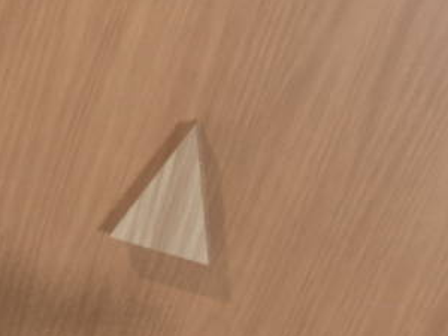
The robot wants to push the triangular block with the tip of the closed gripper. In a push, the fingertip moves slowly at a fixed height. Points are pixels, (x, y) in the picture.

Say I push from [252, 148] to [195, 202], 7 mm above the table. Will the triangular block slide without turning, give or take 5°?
Yes.
